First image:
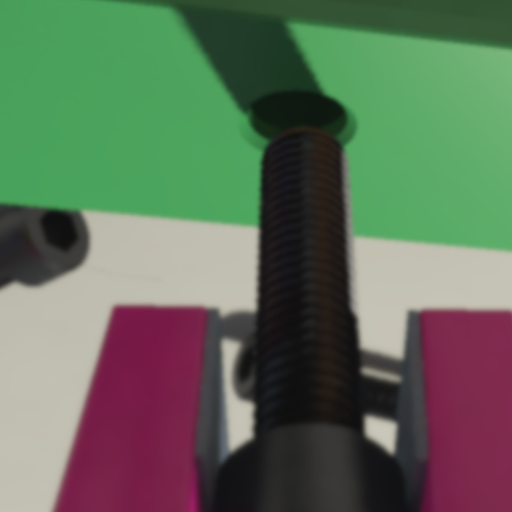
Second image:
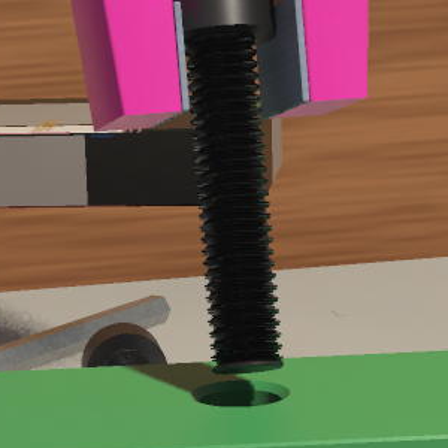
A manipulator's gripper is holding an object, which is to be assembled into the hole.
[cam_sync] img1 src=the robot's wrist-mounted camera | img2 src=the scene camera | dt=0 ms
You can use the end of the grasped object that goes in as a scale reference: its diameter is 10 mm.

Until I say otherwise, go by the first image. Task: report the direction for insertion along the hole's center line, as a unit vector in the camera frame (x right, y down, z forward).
[0.01, -0.84, 0.54]
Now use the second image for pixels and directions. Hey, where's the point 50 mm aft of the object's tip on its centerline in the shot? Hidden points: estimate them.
[216, 3]
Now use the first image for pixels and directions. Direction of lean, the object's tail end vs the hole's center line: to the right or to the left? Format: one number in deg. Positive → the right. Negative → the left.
1
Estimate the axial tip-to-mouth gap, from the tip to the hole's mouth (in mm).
3.6 mm
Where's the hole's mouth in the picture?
[297, 125]
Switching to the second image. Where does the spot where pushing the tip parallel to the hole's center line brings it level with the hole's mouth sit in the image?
[248, 395]
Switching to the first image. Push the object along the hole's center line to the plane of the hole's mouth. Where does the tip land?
[304, 134]
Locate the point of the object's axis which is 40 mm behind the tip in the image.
[309, 439]
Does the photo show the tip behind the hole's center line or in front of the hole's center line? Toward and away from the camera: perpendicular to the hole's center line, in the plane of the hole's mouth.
Behind
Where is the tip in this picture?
[304, 160]
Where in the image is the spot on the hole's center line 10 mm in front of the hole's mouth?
[295, 202]
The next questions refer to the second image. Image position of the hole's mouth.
[239, 393]
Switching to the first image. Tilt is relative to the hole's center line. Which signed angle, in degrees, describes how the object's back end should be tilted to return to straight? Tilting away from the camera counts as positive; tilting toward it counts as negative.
+21°
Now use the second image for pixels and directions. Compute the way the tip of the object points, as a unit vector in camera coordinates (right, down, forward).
[0.08, 0.99, -0.07]
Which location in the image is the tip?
[248, 370]
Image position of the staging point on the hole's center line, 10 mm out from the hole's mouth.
[238, 321]
